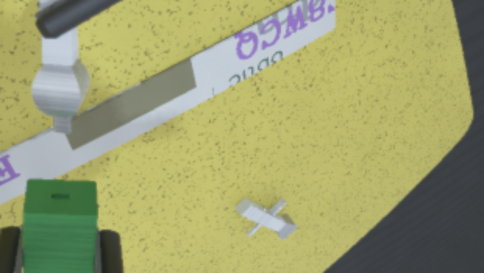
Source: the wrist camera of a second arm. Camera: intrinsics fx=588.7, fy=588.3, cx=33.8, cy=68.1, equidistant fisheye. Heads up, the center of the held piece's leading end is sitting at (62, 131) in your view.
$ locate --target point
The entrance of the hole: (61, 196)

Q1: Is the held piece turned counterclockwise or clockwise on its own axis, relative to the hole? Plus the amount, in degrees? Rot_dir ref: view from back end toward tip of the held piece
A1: Hard to tell from this view: probably between 19° clockwise and 18° counterclockwise. I'd look again from closer, or from another side.
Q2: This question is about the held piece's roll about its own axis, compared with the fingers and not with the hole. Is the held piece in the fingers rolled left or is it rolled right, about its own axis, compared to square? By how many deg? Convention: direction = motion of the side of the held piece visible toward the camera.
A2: Unclear from this view: probably between 38° left and 0°. I'd look again from closer, or from another side.
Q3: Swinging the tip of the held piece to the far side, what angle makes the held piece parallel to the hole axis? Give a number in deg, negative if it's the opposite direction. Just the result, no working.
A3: -3
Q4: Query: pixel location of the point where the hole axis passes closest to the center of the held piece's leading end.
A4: (63, 135)
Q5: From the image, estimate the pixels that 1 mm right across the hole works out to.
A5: 4.1
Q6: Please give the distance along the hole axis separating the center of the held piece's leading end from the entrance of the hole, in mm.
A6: 17.2 mm
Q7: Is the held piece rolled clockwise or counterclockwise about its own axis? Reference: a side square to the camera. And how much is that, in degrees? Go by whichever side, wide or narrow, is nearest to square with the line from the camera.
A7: Unclear from this view: probably between 36° clockwise and 2° counterclockwise. I'd look again from closer, or from another side.
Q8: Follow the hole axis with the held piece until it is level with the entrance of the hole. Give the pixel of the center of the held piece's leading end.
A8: (60, 192)
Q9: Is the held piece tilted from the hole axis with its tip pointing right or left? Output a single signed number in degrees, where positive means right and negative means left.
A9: 3
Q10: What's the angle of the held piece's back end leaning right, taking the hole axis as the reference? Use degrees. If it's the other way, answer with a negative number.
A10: -3
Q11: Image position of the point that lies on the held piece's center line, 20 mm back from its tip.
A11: (60, 52)
